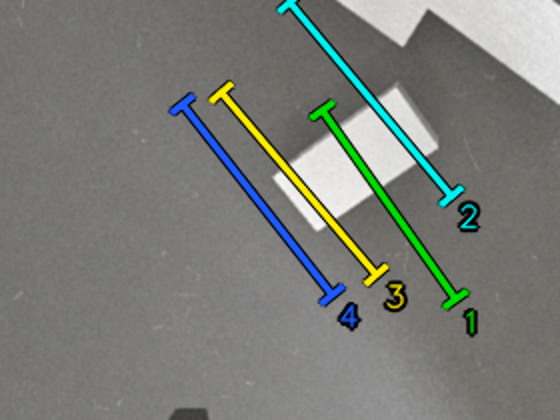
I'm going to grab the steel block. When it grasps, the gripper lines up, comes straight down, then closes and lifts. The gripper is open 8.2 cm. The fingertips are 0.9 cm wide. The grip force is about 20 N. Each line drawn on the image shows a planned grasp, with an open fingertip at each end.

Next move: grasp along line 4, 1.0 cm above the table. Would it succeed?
No.
